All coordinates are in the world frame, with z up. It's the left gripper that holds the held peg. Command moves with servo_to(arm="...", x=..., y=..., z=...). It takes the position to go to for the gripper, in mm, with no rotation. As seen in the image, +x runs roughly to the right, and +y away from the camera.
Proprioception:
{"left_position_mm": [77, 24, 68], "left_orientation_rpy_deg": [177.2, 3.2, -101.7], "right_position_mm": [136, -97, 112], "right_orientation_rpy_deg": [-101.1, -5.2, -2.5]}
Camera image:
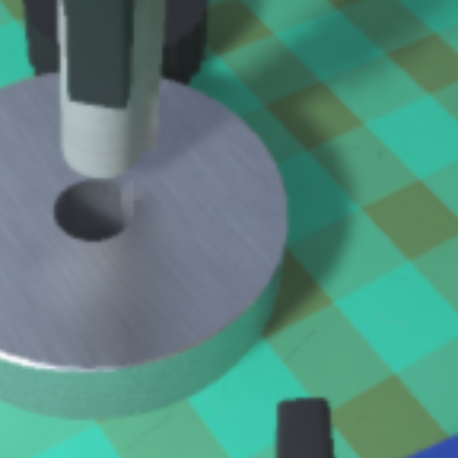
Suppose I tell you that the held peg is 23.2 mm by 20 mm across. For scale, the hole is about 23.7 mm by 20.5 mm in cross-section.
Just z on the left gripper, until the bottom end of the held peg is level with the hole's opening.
servo_to(arm="left", x=77, y=24, z=58)
